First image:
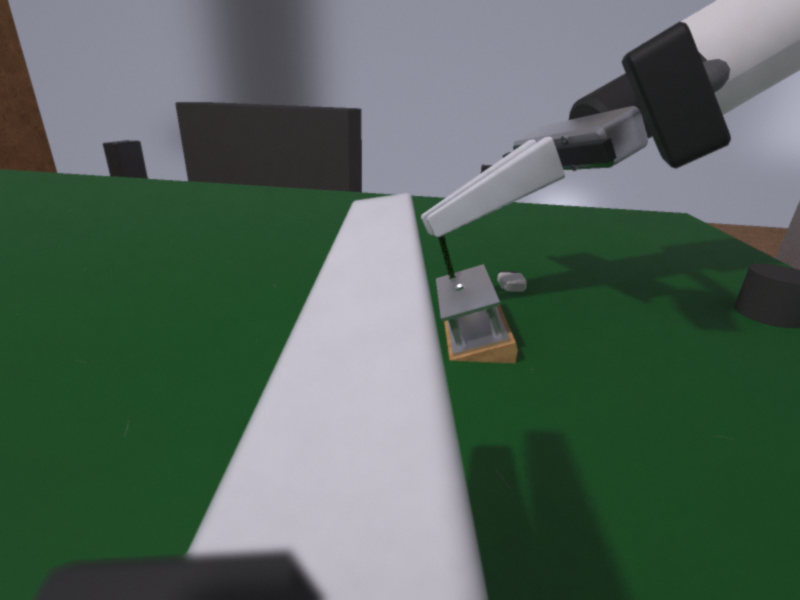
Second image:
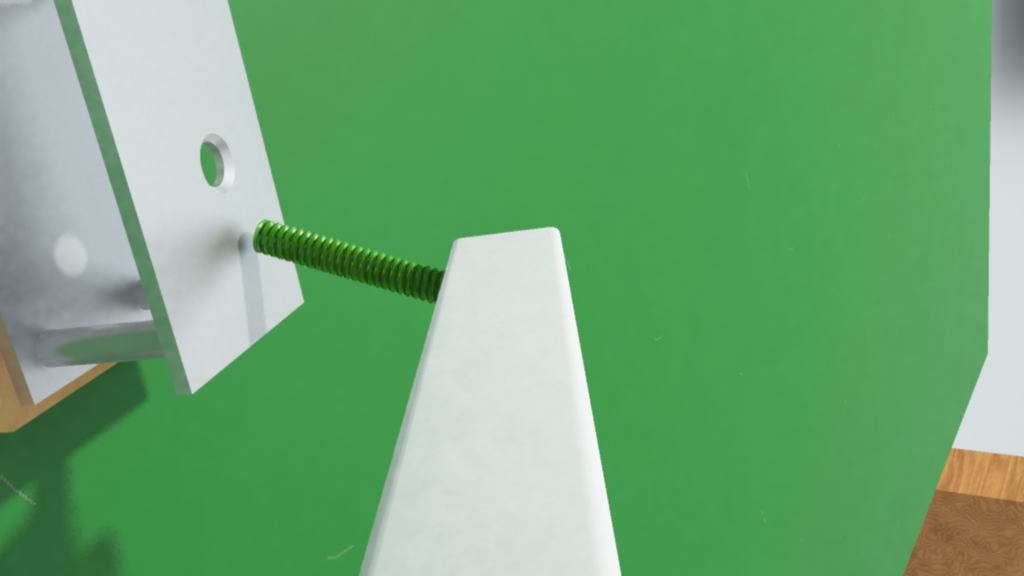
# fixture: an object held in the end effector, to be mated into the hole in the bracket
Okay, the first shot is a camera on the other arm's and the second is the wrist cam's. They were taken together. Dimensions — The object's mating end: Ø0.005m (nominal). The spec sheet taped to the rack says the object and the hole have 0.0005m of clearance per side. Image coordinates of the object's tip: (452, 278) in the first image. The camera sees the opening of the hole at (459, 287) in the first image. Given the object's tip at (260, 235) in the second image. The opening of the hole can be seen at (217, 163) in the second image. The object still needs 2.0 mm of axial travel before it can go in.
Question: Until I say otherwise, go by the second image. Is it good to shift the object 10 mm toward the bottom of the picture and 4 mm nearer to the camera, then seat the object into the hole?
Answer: No. That move goes the wrong way. Swing the object's tail end 22° toward the top of the picture and 3° nearer to the camera, pivoting on its tip. Move the object 10 mm toward the top of the picture and 4 mm nearer to the camera. Then push it straight in.
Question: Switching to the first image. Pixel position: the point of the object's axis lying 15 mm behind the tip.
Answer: (446, 255)
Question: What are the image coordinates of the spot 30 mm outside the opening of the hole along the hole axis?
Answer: (445, 241)
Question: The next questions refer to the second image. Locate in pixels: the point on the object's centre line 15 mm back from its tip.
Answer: (361, 264)
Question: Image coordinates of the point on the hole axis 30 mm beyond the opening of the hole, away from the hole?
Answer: (430, 133)
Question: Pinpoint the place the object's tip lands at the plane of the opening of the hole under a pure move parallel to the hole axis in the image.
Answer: (247, 237)
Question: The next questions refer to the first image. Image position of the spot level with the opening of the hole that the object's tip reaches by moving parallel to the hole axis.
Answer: (453, 281)
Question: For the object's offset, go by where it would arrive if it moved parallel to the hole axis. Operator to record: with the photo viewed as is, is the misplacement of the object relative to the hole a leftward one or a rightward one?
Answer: Leftward
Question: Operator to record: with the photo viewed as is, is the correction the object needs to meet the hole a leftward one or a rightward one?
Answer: Rightward
